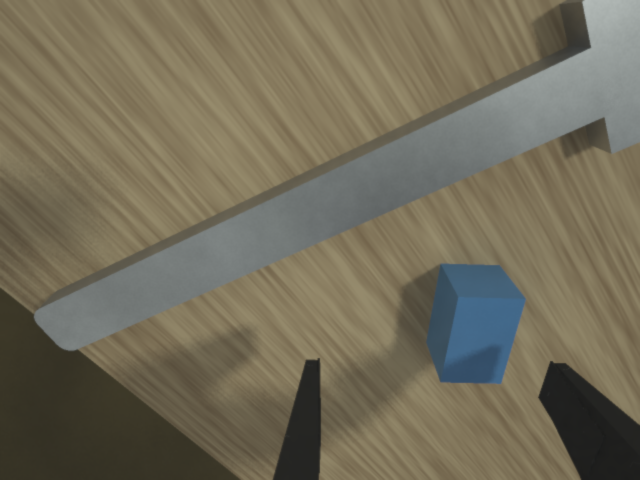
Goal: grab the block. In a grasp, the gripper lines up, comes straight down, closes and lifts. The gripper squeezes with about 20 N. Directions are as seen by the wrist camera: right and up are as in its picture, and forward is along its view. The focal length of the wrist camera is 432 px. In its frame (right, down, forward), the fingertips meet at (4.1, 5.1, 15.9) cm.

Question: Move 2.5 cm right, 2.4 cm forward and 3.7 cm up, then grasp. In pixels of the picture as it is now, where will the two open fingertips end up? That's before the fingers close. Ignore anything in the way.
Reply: (378, 271) and (572, 274)

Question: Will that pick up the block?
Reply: Yes.

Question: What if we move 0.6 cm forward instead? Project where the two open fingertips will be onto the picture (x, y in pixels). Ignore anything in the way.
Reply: (319, 371) and (536, 374)

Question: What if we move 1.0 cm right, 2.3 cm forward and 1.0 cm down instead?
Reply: (343, 383) and (539, 386)

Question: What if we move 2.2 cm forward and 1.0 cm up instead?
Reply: (319, 336) and (516, 339)
